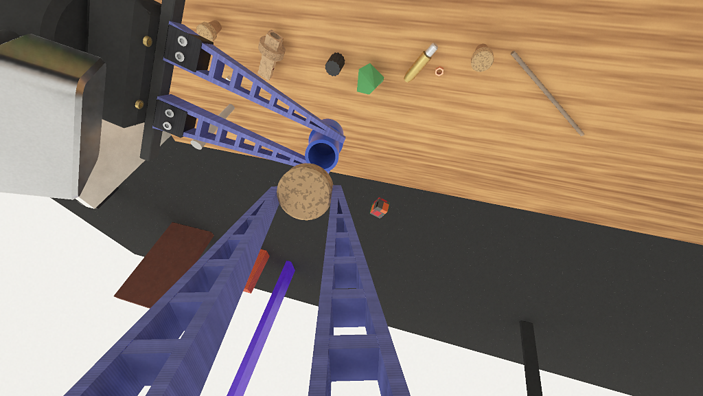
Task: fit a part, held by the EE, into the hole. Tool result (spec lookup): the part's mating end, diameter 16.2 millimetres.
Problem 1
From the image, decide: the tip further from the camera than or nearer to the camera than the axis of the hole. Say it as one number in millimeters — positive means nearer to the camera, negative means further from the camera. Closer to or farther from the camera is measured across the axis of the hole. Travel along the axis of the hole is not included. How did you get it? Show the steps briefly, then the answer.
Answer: Tip at (314,178), hole at (321,156)
Gap along the axis ≈ 30.0 mm
Pushed straight in, it lands at (320,159)
Its miss has a component of 3.6 px further from the camera
Scale that way ≈ 1.54 px/mm
Offset = 3.6 / 1.54 = 2.3 mm
Final answer: -2.3

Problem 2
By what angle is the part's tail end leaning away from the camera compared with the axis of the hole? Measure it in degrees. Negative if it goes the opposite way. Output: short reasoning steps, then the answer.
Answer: If it were straight, the part would be seen about 23° from end-on
It's seen about 15° from end-on
Its tail end leans 23 - 15 = 8° nearer to the camera, so its tip points further from the camera
Final answer: -8

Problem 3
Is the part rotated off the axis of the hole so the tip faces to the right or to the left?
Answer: Right
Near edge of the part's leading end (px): (318,166)
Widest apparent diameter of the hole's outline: 28 px
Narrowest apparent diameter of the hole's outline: 26 px
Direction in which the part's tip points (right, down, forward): [0.01, -0.30, 0.95]
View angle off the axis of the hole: 18 deg
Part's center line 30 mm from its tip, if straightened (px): (306,205)
